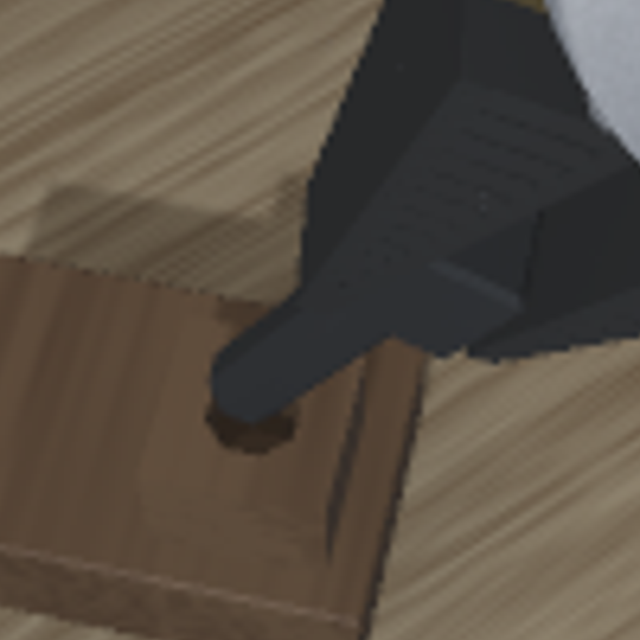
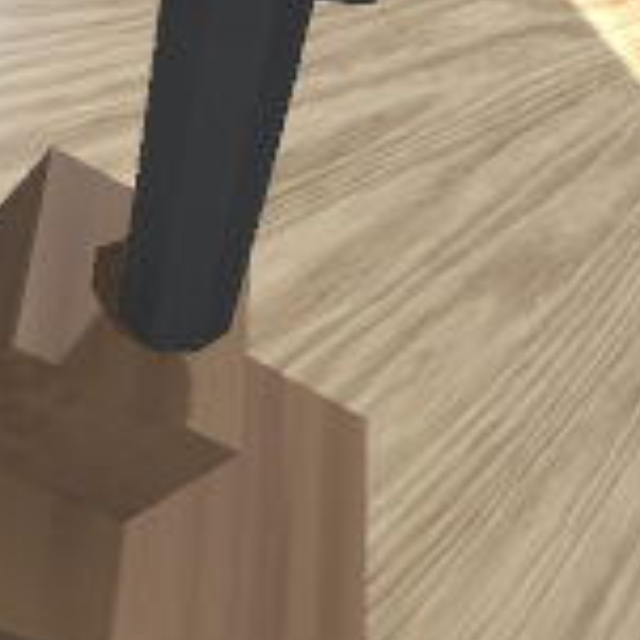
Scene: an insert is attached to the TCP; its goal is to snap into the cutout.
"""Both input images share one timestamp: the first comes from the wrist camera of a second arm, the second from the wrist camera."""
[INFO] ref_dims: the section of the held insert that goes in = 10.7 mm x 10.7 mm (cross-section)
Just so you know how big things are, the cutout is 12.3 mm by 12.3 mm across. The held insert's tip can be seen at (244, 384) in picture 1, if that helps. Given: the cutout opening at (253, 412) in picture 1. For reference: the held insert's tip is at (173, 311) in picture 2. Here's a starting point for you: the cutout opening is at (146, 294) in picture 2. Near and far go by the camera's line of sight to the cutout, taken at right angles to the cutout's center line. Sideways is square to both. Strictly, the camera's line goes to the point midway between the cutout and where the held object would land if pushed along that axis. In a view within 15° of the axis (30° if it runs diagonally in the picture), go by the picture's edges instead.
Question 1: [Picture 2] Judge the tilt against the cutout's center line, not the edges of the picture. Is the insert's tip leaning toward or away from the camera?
It's leaning away from the camera.

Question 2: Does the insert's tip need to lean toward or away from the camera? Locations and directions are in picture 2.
It needs to lean toward the camera.

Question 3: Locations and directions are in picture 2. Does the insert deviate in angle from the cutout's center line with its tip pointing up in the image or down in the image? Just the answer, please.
down
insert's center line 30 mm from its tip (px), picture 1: (347, 309)
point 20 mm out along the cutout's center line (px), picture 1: (247, 337)
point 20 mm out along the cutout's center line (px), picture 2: (276, 184)
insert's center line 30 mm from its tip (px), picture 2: (223, 62)
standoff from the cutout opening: 2.5 mm
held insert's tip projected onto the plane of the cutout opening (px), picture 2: (159, 322)
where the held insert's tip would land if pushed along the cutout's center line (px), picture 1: (245, 393)

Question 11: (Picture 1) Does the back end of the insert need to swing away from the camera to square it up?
Yes
